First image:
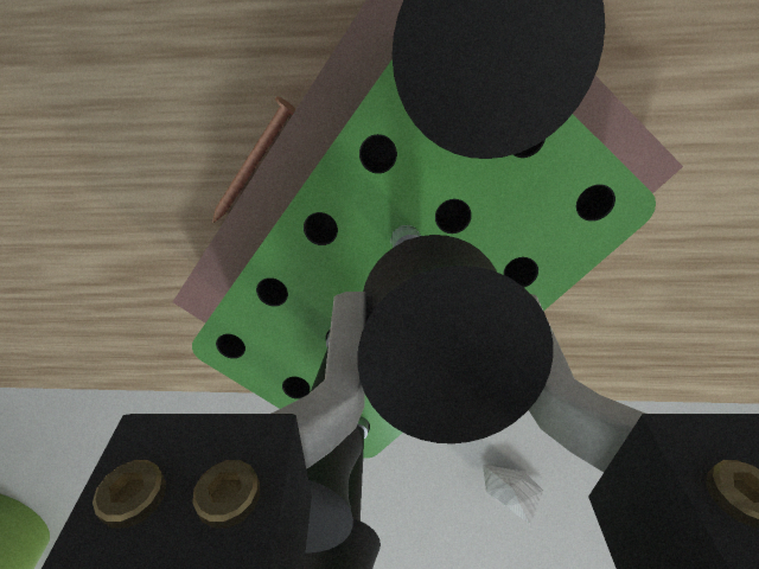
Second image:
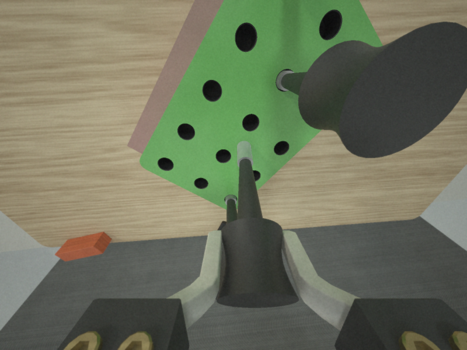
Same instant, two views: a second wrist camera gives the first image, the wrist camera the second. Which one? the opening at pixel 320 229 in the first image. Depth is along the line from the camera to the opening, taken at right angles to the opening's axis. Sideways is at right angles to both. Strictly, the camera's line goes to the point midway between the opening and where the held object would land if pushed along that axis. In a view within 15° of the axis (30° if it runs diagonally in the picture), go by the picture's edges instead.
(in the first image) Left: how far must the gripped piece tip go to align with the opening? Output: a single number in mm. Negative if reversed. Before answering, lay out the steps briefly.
Tip at [405, 239], opening at [320, 229]
Gap along the axis ≈ 0.9 mm
Pushed straight in, it lands at [405, 238]
Its miss has a component of 84.7 px right
Scale that way ≈ 3.45 px/mm
Offset = 84.7 / 3.45 = 24.6 mm
So: +24.6

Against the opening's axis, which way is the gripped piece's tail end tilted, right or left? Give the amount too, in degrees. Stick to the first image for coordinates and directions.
right, 1°

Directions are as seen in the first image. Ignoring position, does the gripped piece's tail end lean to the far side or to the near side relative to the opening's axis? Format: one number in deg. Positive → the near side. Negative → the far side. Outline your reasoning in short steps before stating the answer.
Tip at [405, 239]
50 mm back along its center line: [426, 290]
If it were straight, that would be at [405, 332]
The difference has a component of 44.0 px to the near side
At about 4.89 px/mm, that's 44.0 / 4.89 = 9.0 mm
Its tail end leans asin(9.0 / 50) = 10° that way, so its tip points to the far side
So: +10

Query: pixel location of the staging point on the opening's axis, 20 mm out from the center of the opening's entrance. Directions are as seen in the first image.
[306, 254]

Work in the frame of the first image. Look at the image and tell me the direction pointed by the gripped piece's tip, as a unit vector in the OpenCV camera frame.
[0.00, -0.30, 0.96]

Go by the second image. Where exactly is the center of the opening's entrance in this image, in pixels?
[281, 148]

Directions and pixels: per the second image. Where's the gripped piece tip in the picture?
[243, 146]

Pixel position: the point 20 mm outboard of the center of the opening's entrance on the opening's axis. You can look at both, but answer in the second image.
[293, 163]

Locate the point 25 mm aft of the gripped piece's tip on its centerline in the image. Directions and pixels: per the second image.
[246, 173]

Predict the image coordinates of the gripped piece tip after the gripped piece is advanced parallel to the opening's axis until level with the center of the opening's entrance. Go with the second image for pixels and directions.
[243, 146]

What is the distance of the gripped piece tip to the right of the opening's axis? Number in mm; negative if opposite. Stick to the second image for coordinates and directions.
-20.0

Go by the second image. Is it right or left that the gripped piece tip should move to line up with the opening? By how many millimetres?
right, 20.0 mm
